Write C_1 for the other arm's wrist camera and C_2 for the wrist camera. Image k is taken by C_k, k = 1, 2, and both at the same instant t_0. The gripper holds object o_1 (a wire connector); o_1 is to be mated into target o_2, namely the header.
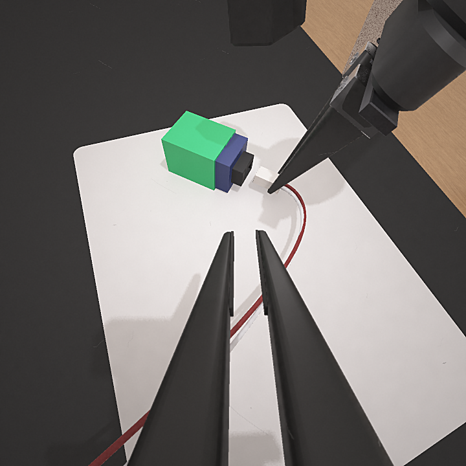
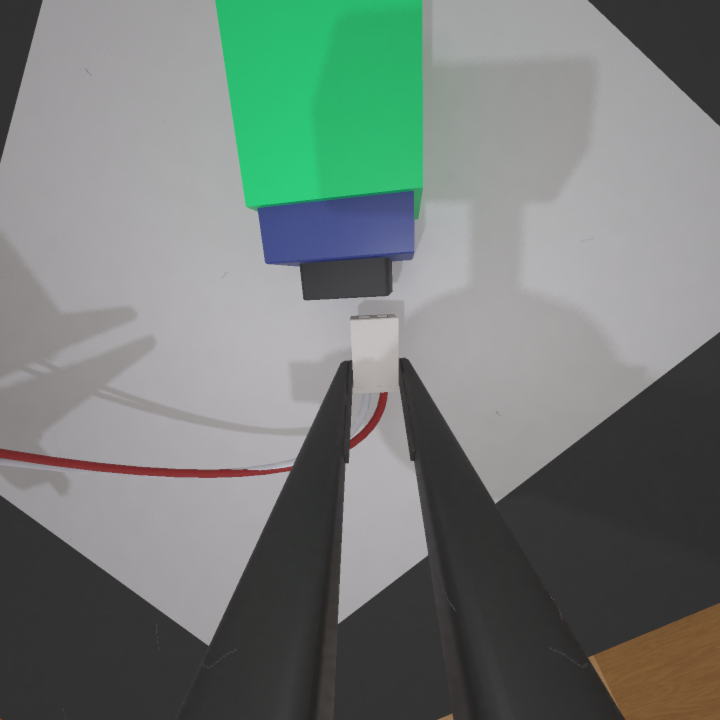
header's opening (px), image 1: (247, 170)
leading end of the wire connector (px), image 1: (256, 174)
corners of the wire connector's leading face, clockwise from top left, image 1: (260, 166), (258, 173), (252, 182), (254, 175)
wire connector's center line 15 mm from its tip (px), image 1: (271, 180)
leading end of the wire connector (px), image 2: (373, 316)
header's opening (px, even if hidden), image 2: (350, 296)
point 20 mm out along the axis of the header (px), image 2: (355, 360)
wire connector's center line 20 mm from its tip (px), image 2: (375, 374)
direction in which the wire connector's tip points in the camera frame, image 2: [-0.04, -0.96, -0.29]
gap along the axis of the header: 7.2 mm
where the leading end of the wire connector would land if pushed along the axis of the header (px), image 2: (372, 294)
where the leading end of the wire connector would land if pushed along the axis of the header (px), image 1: (249, 171)
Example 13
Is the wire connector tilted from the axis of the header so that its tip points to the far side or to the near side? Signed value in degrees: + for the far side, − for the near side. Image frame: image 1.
0
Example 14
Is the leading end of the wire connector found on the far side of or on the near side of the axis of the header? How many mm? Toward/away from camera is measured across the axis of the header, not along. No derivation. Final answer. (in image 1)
far side, 8.3 mm
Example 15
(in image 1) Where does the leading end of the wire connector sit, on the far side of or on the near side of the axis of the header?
far side
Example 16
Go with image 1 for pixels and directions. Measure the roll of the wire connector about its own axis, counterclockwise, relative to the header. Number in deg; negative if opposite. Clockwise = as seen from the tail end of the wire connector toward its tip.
-11
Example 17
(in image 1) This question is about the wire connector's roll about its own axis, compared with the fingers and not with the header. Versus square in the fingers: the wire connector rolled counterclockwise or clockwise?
clockwise
